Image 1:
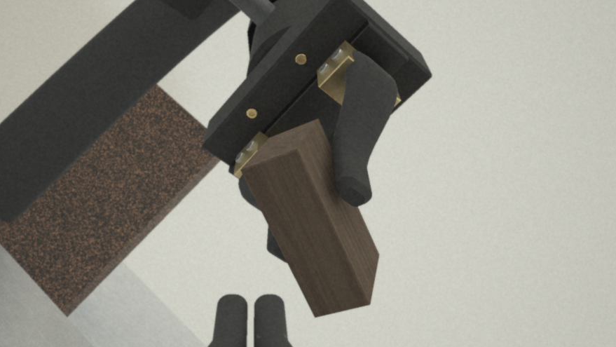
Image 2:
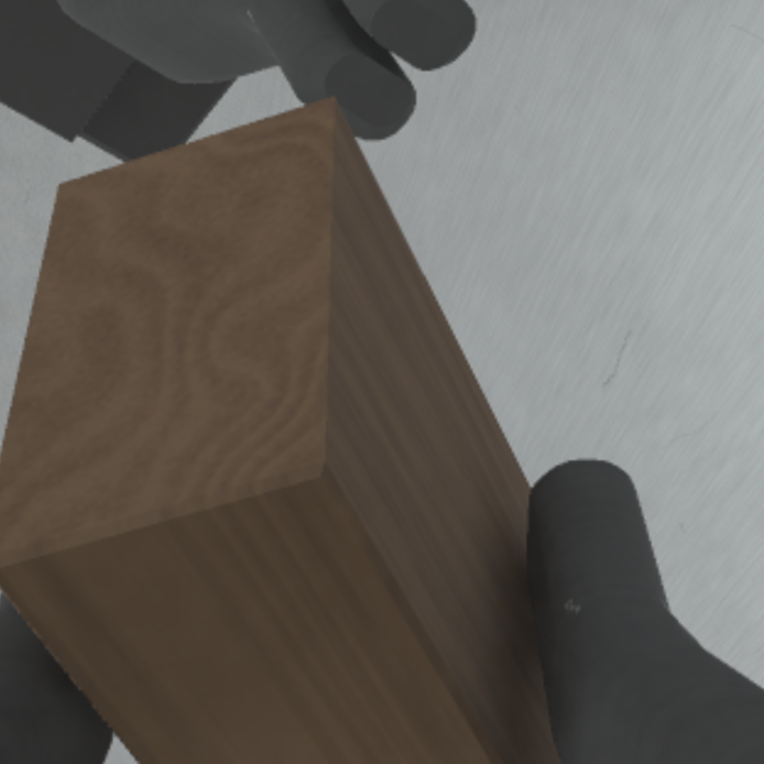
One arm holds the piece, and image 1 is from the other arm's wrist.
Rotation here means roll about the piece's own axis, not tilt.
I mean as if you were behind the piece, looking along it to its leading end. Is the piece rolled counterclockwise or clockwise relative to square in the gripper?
counterclockwise

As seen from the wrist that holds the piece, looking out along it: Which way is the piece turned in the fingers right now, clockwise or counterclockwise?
counterclockwise

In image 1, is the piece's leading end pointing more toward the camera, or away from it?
toward

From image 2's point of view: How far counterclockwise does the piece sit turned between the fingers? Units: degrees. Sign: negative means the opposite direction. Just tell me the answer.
23
